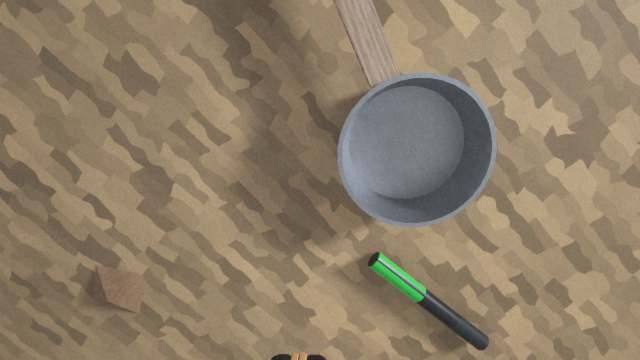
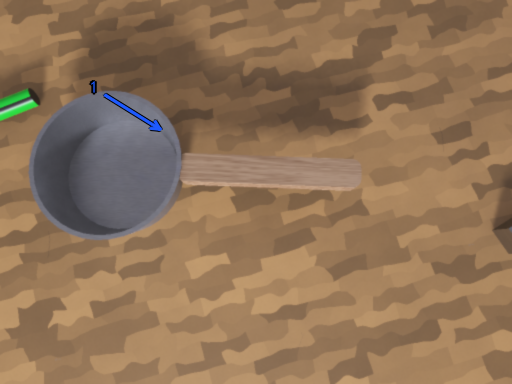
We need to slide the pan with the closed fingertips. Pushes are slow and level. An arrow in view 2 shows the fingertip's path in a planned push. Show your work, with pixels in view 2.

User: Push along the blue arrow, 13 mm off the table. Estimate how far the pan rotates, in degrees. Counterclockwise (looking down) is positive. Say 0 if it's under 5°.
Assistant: Center of mass: (134, 170)
Path: (105, 95) to (159, 129)
Looking along the push, its line passes 41 mm left of the center of mass.
Pushing on the left turns it clockwise.
Answer: -28
